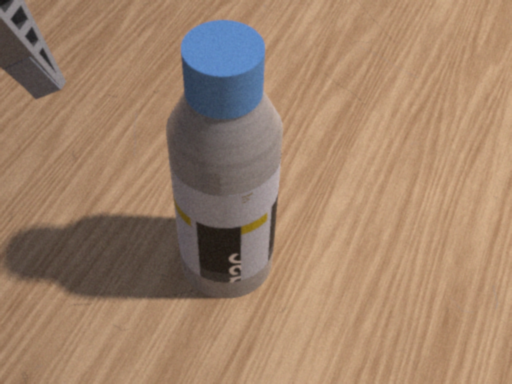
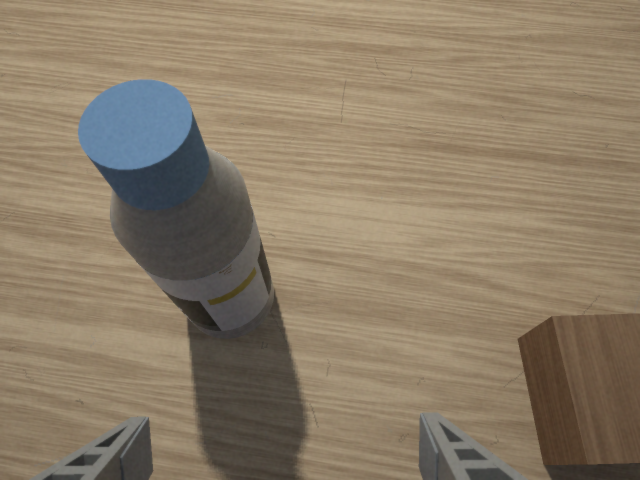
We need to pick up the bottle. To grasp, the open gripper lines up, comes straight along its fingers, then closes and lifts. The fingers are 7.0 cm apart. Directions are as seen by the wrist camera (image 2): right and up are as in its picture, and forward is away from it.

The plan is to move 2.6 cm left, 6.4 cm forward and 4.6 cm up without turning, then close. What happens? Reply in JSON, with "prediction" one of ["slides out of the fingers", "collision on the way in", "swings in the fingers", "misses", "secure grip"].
{"prediction": "secure grip"}
